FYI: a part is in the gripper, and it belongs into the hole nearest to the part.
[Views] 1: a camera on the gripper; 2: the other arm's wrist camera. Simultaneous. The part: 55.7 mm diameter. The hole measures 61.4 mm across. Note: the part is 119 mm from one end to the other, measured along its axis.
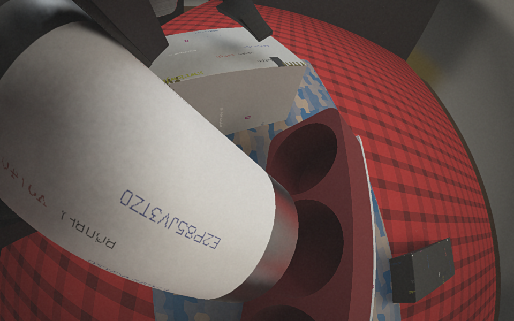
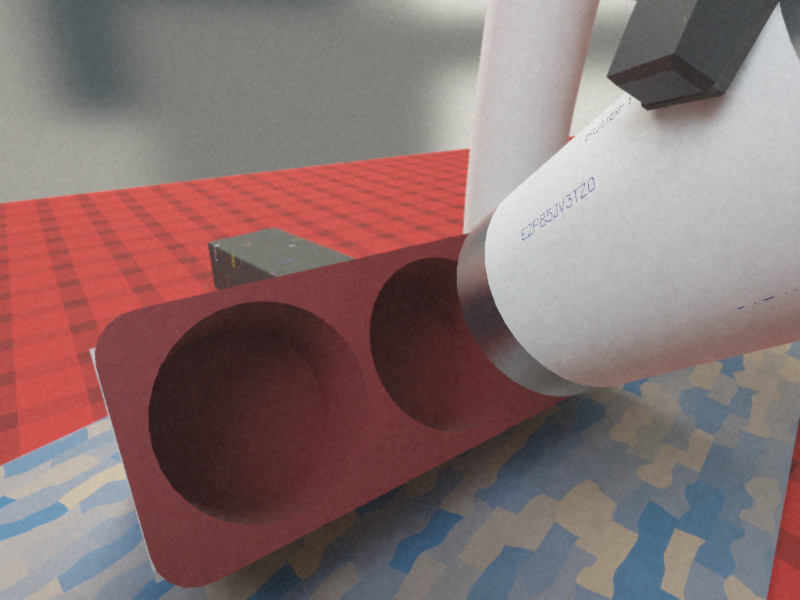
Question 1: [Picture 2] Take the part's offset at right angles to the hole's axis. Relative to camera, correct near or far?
Near
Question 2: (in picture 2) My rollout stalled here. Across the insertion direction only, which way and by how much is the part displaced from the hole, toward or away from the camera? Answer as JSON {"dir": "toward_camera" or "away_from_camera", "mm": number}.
{"dir": "away_from_camera", "mm": 4}
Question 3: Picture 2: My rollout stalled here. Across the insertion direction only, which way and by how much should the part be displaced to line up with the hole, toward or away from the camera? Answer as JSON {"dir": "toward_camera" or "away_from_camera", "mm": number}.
{"dir": "toward_camera", "mm": 4}
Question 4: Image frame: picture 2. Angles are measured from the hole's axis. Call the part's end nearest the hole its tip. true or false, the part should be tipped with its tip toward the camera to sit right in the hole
true
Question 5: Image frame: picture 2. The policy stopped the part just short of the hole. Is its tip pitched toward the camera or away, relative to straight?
Its tip is pitched away from the camera.
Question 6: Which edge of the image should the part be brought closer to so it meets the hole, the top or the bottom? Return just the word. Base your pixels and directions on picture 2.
bottom
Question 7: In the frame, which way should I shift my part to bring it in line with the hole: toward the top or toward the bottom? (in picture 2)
bottom
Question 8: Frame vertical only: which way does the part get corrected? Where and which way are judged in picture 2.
Toward the bottom
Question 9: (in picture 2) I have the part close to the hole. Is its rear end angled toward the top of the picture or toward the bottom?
Top
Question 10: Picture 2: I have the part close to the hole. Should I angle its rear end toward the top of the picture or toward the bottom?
Bottom
